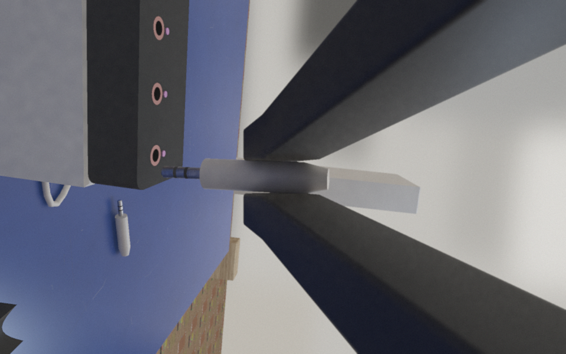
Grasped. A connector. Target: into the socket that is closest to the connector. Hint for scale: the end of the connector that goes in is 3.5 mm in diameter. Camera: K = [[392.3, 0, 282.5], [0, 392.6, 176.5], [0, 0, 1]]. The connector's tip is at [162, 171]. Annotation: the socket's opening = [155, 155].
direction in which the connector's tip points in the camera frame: [-0.98, -0.04, 0.21]
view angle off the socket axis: 62.9 degrees
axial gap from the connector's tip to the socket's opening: 5.0 mm
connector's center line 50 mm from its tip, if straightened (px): [326, 192]
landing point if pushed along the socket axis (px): [147, 169]
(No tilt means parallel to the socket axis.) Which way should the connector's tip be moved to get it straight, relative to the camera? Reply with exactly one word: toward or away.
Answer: toward
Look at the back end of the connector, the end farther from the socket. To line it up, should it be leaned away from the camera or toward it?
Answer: Away
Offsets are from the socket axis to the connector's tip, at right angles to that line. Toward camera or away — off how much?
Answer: 3.8 mm toward the camera.
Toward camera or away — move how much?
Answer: 3.8 mm away from the camera.
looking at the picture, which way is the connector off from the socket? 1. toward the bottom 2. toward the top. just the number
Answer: 1
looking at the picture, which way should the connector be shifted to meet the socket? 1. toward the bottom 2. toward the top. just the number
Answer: 2
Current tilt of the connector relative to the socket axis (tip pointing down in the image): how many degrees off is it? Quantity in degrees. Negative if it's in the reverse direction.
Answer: 4.4
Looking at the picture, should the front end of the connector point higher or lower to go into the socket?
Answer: higher
